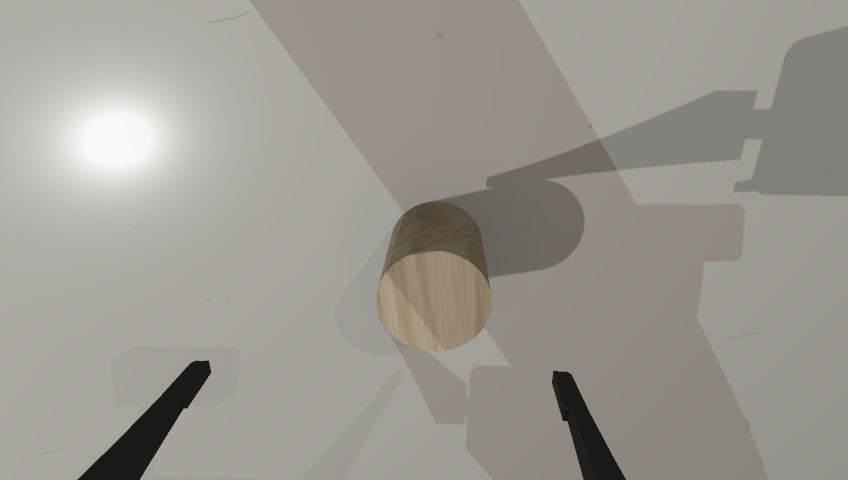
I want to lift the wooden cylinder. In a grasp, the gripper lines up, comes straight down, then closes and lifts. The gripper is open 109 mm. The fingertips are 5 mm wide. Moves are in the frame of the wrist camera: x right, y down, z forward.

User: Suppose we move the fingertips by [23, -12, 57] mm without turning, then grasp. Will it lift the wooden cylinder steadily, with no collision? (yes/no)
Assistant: no

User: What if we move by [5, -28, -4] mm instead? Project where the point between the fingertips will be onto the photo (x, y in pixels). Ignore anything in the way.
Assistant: [395, 283]

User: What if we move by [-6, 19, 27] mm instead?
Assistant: [369, 402]

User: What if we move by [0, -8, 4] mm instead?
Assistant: [381, 344]

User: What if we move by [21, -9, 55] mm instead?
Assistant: [439, 317]
